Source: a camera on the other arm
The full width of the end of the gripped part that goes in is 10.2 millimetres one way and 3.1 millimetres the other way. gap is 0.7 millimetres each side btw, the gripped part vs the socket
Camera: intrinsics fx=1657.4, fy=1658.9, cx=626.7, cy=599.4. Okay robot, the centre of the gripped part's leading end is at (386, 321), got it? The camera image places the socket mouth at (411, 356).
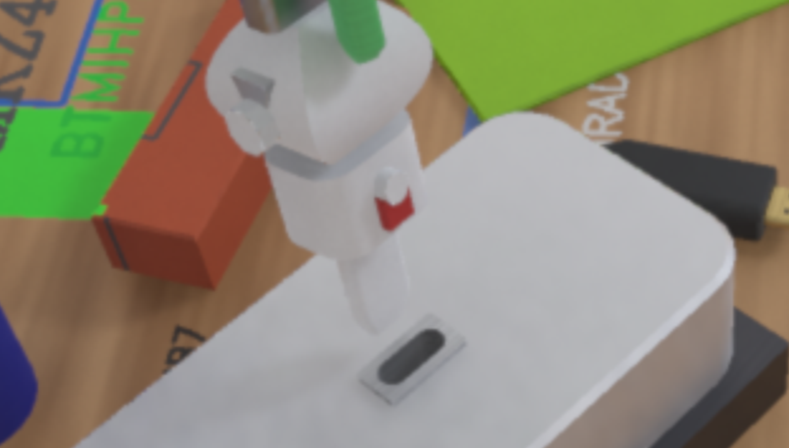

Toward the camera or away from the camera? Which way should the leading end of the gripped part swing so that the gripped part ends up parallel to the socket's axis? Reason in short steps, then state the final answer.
If it were straight, the gripped part would be seen about 41° from end-on
It's seen about 52° from end-on
Its top leans 52 - 41 = 11° away from the camera, so its leading end points toward the camera
=> Away
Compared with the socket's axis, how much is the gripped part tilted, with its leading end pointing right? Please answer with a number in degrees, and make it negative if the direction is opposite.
+1
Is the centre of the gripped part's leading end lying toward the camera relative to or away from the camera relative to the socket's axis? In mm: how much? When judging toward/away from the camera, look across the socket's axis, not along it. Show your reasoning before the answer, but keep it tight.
Leading end at (386, 321), socket at (411, 356)
Gap along the axis ≈ 4.1 mm
Pushed straight in, it lands at (391, 340)
Its miss has a component of 19.5 px away from the camera
Scale that way ≈ 5.58 px/mm
Offset = 19.5 / 5.58 = 3.5 mm
=> 3.5 mm away
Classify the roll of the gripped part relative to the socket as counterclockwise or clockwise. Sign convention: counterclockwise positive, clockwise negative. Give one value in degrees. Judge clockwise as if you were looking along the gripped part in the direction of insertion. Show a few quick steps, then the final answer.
Across its leading end, its midline runs from (370, 335) to (402, 308)
Matched to the socket, that would run from (368, 334) to (404, 309)
So it's rolled about 5° counterclockwise
=> +5
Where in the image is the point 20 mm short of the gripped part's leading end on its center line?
(354, 201)
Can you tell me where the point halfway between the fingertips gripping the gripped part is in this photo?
(328, 19)
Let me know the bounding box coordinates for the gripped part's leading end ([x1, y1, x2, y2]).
[368, 307, 404, 335]
